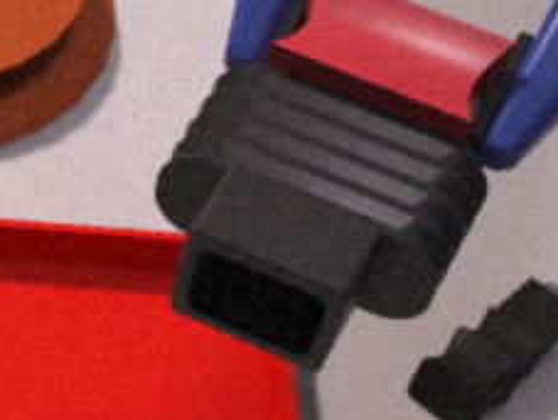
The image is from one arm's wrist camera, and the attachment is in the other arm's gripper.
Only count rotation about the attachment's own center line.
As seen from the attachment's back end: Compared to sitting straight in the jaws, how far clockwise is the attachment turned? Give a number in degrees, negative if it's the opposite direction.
-3
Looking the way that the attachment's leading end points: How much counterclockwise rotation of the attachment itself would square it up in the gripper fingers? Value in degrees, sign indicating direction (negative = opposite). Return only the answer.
-3
